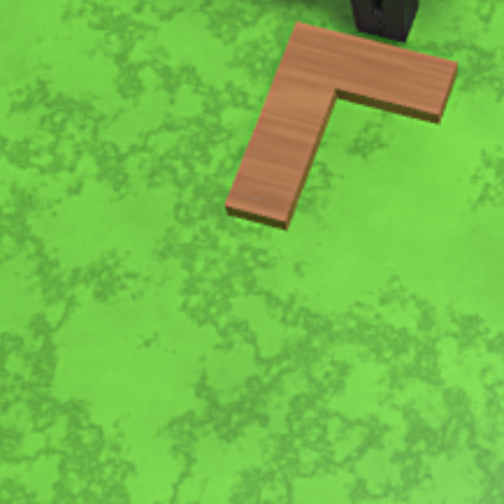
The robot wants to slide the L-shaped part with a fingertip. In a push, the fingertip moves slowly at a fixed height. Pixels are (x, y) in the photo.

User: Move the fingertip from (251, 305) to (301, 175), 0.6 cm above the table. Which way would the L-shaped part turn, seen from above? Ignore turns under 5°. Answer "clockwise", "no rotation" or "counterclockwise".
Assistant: no rotation
